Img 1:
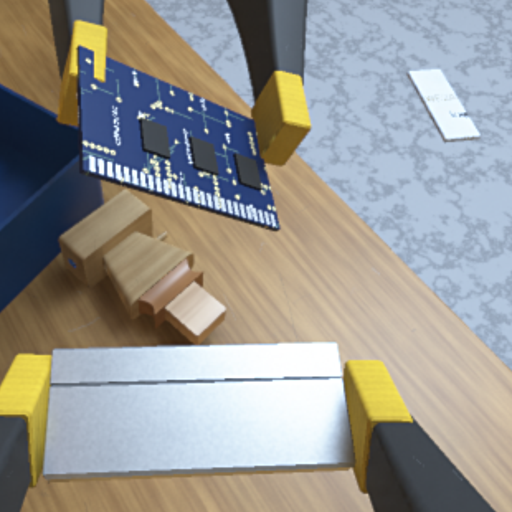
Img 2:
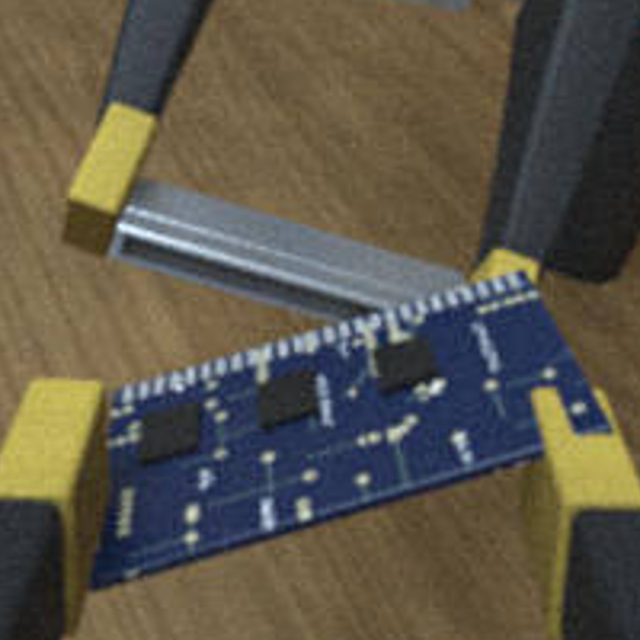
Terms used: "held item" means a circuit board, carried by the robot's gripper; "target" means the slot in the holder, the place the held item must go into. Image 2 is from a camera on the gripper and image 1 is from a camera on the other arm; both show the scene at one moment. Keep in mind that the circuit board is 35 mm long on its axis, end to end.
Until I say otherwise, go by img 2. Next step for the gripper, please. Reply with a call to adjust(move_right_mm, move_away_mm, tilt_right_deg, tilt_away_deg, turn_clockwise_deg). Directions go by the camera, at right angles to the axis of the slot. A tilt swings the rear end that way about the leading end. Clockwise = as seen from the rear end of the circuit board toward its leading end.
adjust(-3.2, 8.2, -4, -3, 34)
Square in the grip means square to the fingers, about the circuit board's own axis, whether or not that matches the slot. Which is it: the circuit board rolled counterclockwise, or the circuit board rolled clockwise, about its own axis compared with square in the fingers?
counterclockwise
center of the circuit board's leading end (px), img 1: (191, 204)
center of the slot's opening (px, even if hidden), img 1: (196, 349)
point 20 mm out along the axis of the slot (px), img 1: (192, 262)
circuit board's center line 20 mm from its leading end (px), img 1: (180, 134)
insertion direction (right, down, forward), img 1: [0.05, 0.85, -0.52]
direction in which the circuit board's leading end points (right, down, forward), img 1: [0.13, 0.83, -0.54]
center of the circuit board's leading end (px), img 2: (321, 333)
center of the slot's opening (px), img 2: (298, 296)
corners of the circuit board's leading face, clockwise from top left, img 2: (119, 387), (518, 269), (521, 280), (123, 398)
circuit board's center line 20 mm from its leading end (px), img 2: (337, 422)
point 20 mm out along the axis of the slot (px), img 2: (297, 357)
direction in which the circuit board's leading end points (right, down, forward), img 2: [-0.11, -0.30, 0.95]
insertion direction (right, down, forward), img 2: [-0.04, -0.25, 0.97]
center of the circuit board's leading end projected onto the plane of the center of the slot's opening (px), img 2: (318, 246)
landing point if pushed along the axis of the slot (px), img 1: (197, 335)
